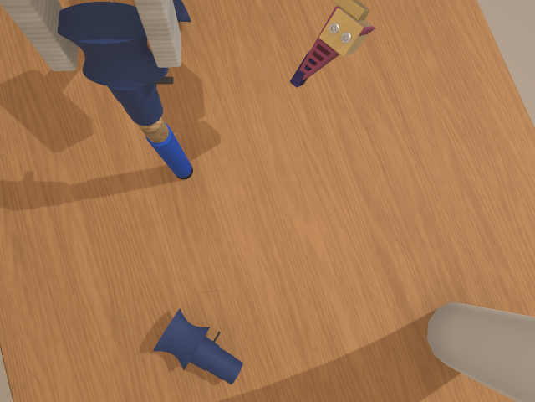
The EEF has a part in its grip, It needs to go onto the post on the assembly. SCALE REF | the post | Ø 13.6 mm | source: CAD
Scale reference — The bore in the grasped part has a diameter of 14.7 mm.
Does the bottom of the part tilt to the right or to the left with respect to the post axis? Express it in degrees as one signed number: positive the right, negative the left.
0

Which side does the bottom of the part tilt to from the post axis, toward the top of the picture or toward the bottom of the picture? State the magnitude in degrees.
7 degrees down
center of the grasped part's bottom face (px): [146, 111]
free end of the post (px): [148, 118]
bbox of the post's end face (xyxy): [139, 110, 157, 127]
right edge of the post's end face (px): [157, 119]
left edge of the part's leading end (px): [129, 110]
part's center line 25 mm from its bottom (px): [133, 84]
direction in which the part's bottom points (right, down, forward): [-0.06, 0.27, 0.96]
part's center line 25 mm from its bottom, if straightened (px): [132, 90]
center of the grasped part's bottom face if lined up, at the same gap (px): [145, 114]
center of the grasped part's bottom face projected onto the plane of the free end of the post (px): [149, 115]
